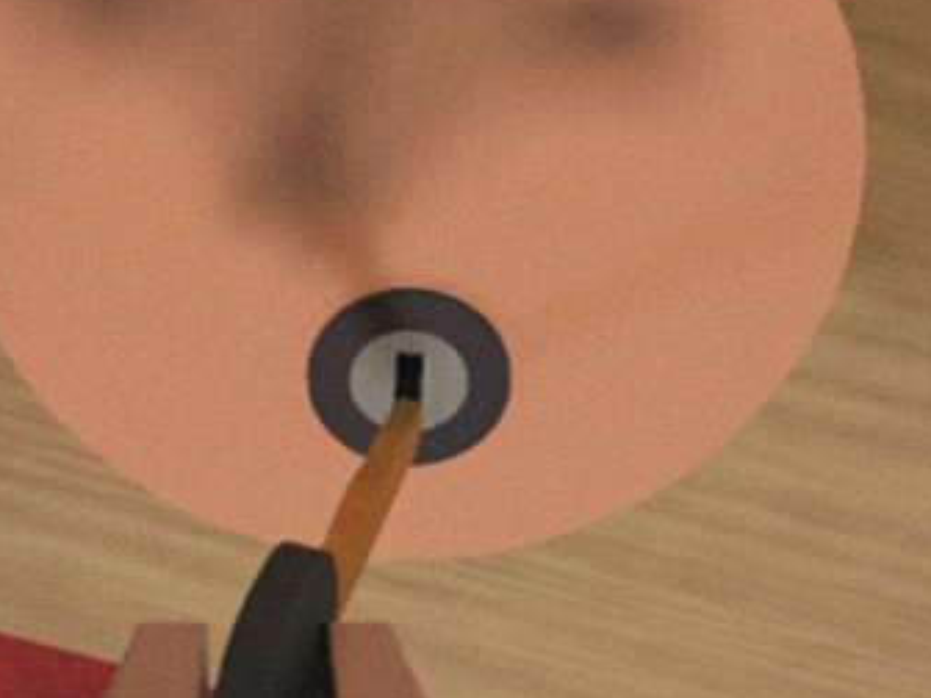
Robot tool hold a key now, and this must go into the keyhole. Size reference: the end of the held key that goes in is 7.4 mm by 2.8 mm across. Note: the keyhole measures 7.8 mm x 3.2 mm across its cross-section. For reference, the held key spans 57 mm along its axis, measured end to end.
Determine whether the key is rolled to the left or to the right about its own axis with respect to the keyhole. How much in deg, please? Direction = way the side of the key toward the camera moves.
0 degrees
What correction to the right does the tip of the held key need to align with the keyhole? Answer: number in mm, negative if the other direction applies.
-0.1
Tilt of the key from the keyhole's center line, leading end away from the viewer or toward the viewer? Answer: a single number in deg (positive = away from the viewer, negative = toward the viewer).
2
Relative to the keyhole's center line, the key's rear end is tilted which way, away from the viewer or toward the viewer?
toward
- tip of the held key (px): (411, 409)
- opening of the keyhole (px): (408, 381)
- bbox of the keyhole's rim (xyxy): [393, 351, 424, 411]
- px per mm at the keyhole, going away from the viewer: 7.5
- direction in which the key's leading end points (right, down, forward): [0.36, -0.35, 0.87]
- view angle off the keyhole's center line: 33 degrees
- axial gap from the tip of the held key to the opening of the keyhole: 5.3 mm
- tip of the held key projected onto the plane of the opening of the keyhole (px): (409, 382)
